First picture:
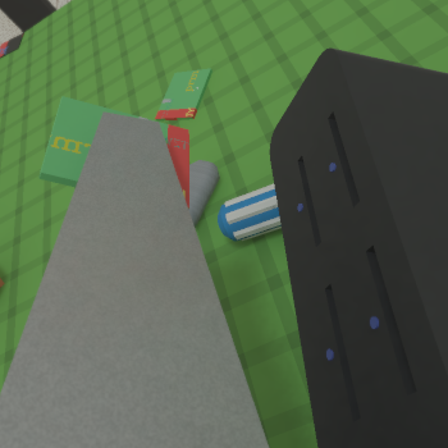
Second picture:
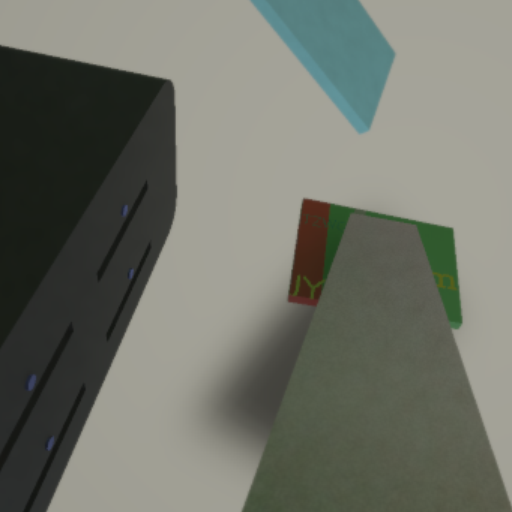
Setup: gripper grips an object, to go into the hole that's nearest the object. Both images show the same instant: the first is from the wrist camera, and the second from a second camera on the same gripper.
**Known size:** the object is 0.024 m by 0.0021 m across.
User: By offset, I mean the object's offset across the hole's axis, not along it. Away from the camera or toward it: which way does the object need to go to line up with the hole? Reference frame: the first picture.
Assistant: toward
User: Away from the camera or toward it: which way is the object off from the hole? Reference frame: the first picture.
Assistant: away
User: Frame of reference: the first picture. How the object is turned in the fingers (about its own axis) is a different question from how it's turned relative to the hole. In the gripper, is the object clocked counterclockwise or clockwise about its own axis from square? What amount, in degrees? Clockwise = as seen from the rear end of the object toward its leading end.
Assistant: 1° counterclockwise
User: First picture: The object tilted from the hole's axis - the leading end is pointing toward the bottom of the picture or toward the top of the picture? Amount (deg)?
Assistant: 4° down
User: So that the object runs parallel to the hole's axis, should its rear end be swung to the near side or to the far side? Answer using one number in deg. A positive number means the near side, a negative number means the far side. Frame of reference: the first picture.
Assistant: -1
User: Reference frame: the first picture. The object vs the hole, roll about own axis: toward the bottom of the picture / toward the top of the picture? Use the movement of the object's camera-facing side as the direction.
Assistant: Up
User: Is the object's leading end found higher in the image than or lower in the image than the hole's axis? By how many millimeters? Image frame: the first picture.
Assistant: 2 mm higher
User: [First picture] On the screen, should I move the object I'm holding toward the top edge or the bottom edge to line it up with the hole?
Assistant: bottom
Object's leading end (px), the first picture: (187, 169)
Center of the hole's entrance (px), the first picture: (308, 198)
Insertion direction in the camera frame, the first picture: [0.97, 0.18, 0.15]
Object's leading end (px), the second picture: (295, 246)
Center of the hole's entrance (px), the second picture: (124, 227)
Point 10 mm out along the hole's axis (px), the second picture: (183, 236)
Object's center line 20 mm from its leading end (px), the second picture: (398, 265)
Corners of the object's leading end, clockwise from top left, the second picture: (303, 197), (288, 294), (286, 301), (301, 204)
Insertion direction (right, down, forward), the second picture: [-0.97, -0.18, -0.15]
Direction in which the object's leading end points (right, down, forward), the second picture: [-0.95, -0.20, -0.23]
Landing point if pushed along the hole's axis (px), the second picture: (129, 218)
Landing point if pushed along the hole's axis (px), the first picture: (306, 189)
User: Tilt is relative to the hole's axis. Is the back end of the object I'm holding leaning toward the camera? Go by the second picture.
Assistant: No.
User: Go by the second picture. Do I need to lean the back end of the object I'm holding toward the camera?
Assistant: Yes.
